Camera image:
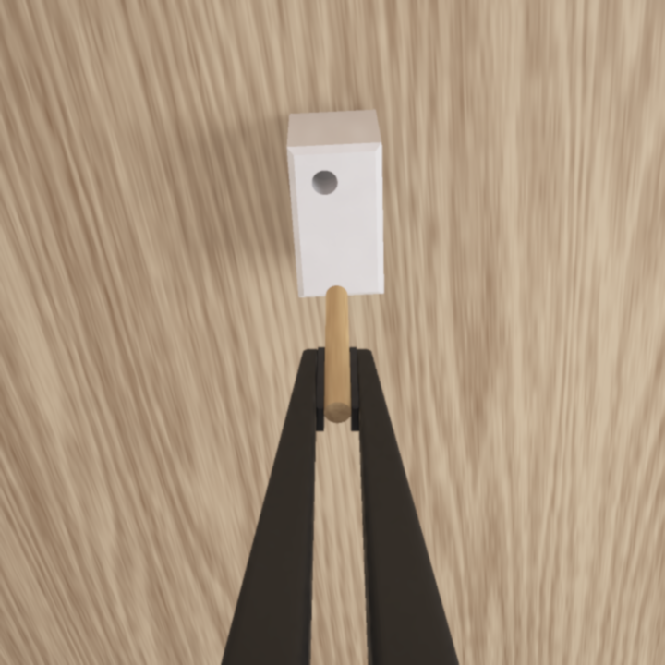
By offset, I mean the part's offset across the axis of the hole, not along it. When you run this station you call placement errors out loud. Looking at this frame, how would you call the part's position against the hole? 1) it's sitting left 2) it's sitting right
2

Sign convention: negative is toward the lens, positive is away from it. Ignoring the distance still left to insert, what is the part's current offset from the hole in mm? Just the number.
9.3

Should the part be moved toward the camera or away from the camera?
toward the camera

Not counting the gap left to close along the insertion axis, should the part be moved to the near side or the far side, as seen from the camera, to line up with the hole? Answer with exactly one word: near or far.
near
